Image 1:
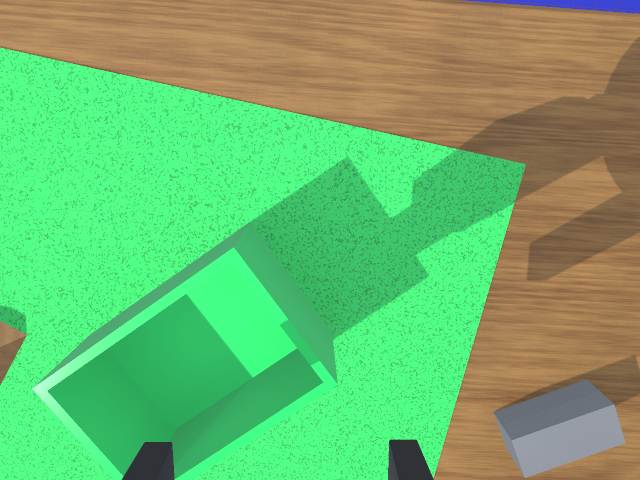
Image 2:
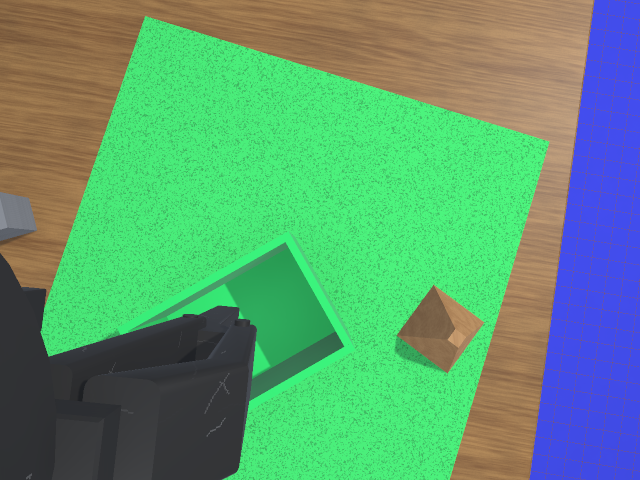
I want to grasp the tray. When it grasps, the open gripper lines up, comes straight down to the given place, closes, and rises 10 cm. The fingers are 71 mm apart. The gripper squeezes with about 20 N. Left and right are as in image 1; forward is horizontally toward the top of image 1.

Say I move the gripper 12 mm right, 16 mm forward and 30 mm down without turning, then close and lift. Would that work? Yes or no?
No
